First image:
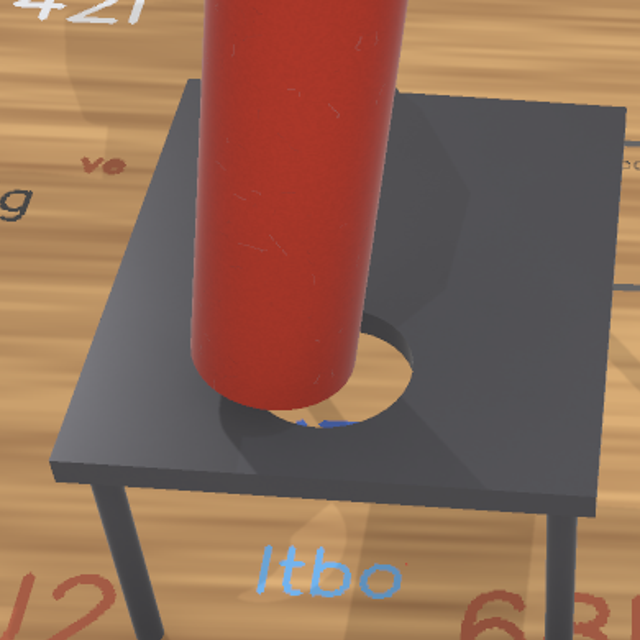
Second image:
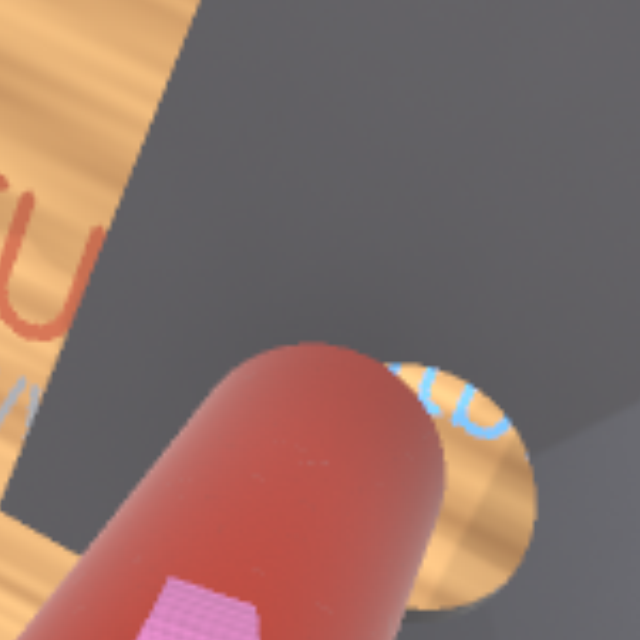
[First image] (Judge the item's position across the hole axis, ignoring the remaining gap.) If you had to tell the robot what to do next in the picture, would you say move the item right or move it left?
I'd say move it right.
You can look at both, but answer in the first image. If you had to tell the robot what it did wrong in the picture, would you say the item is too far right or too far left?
I'd say it's too far left.
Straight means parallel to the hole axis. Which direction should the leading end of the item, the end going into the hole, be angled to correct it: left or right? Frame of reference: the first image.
right
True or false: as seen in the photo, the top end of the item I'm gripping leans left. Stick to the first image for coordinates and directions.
False
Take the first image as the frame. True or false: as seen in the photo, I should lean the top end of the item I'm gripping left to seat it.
True
